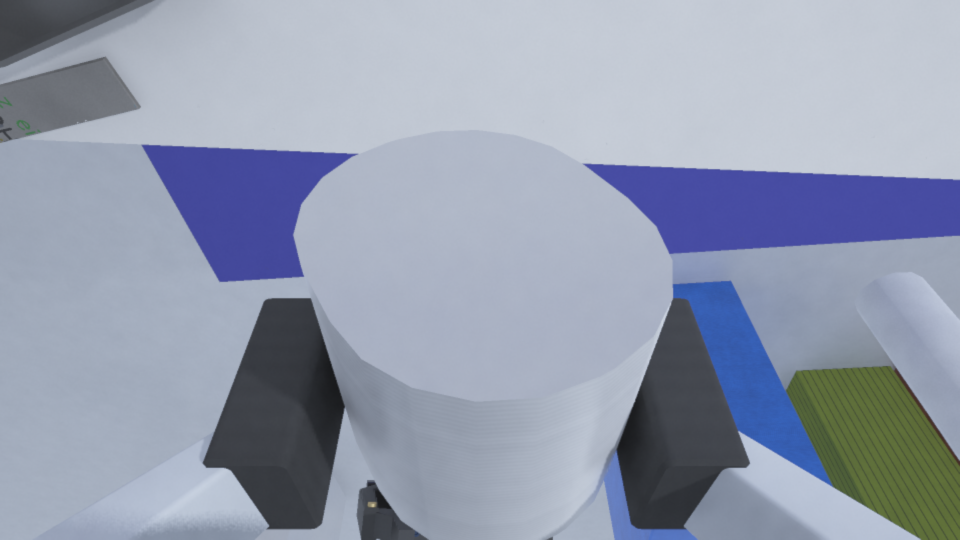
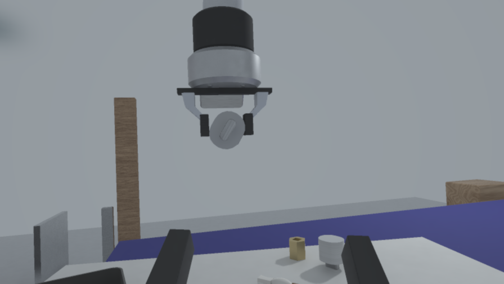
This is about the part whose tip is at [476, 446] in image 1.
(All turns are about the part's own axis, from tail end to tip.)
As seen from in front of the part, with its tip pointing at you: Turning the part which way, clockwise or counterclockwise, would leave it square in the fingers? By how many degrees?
counterclockwise, 31.0°
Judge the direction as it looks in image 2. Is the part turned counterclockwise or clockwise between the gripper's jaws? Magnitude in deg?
clockwise, 31.0°
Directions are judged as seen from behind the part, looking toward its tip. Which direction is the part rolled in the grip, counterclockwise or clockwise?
counterclockwise
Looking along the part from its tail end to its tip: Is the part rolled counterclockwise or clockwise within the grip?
counterclockwise
